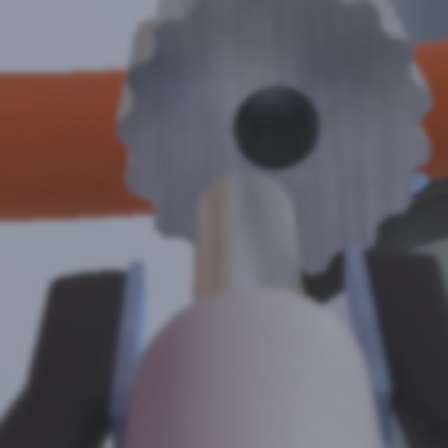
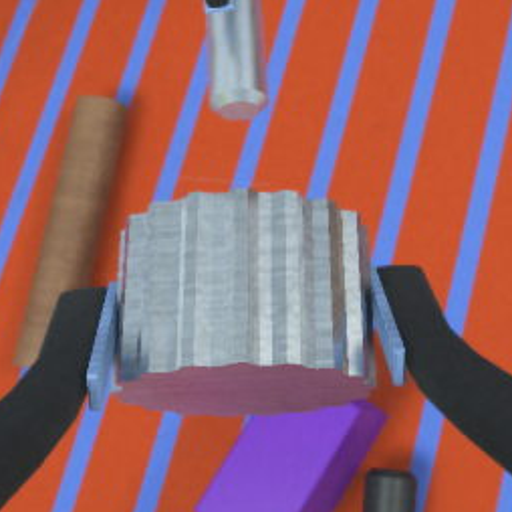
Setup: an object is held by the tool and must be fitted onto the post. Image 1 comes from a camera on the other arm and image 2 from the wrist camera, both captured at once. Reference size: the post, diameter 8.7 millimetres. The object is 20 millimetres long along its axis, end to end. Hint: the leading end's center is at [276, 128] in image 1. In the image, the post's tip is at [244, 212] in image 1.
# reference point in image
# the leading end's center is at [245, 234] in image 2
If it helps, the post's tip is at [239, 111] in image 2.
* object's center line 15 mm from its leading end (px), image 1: [270, 89]
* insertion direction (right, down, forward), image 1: [0.11, 0.19, -0.98]
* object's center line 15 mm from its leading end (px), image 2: [244, 350]
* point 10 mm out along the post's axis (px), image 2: [243, 174]
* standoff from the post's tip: 20.2 mm
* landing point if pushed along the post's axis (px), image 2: [237, 99]
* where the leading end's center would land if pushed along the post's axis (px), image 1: [284, 205]
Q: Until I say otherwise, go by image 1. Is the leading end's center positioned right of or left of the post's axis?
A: right
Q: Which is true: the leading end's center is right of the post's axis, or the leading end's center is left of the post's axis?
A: right
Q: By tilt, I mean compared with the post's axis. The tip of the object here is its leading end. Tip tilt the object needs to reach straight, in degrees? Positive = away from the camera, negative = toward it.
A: +4°
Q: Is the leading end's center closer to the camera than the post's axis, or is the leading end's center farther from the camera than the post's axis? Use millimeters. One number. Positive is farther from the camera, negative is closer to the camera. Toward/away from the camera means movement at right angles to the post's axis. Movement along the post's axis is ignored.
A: -0.3
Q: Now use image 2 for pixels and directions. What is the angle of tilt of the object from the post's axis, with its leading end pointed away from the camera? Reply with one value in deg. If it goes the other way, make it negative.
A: -1
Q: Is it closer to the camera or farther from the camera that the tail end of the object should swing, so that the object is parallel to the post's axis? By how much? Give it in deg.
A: 1° closer
